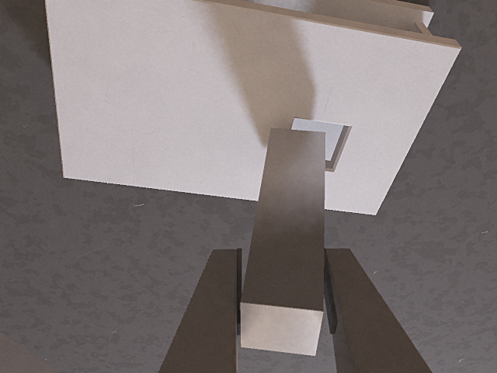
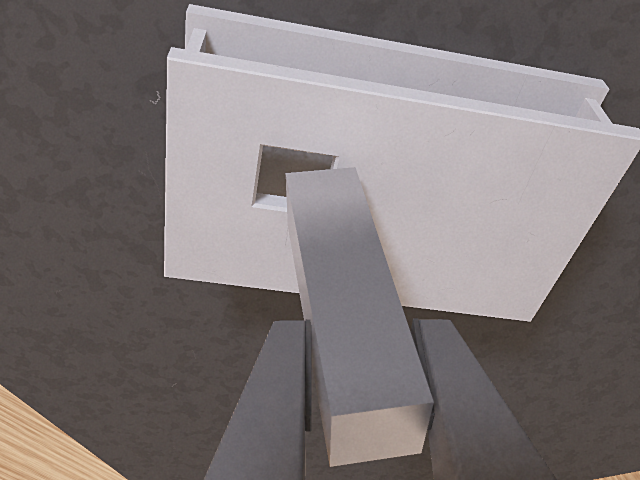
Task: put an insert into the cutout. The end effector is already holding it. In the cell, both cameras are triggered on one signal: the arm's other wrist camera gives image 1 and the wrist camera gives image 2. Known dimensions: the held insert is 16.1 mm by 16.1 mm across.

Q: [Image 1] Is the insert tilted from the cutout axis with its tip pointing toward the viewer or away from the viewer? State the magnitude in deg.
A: 3° away

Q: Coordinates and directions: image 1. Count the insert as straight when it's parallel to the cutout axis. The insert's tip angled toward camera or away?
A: away

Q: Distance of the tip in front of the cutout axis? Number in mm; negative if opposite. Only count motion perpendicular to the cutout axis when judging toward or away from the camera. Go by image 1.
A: +2.5

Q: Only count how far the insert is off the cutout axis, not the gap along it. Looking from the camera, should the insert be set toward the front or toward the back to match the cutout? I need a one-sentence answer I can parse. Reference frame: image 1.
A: It should be set toward the back.

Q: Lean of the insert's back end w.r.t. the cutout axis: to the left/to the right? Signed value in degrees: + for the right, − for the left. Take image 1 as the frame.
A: -8

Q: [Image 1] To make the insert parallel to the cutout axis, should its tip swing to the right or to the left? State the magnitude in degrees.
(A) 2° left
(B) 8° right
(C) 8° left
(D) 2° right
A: C

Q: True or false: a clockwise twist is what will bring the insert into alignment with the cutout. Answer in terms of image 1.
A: True
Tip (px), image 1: [296, 152]
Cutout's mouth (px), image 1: [314, 145]
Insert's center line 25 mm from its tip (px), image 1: [291, 207]
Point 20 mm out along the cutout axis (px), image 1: [323, 188]
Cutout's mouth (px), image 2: [294, 182]
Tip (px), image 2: [320, 197]
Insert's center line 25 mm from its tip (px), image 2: [339, 272]
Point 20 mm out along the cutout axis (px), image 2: [291, 237]
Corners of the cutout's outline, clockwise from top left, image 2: [262, 147], [336, 158], [322, 214], [254, 205]
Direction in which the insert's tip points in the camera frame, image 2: [-0.16, -0.68, 0.71]
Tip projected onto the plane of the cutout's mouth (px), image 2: [320, 186]
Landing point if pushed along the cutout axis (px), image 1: [294, 143]

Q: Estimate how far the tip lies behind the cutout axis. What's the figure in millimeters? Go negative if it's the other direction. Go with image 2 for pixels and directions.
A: +0.9
